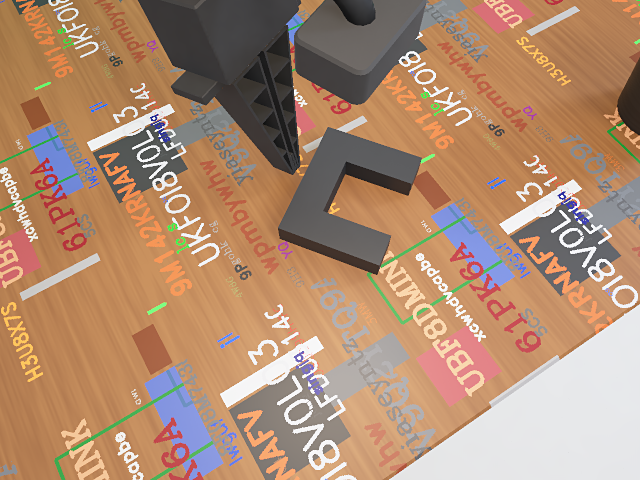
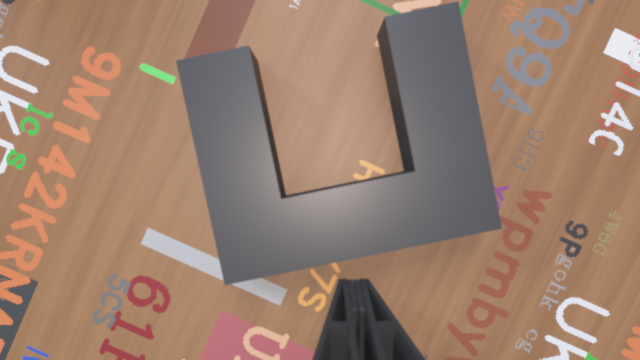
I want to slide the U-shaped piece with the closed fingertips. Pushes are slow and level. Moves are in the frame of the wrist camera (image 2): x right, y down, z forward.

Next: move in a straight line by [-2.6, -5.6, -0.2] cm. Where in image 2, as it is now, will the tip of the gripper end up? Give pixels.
[274, 131]

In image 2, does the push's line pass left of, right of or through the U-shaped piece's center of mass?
Left of it

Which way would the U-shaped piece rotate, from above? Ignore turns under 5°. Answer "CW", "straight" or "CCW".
CW
